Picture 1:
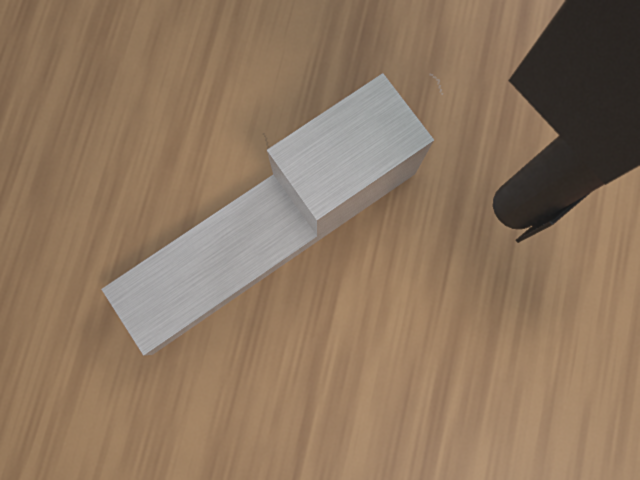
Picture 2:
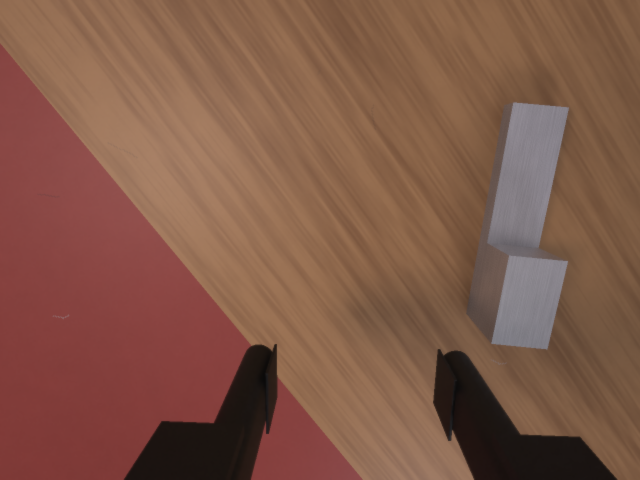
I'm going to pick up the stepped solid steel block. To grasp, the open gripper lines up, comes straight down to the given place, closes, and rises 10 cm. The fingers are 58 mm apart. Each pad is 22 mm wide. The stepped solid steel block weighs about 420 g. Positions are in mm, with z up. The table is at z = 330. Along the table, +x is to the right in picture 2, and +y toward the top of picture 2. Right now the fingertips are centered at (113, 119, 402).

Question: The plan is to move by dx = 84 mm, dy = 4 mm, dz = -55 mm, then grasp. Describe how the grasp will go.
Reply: It's held firmly, and lifts cleanly.
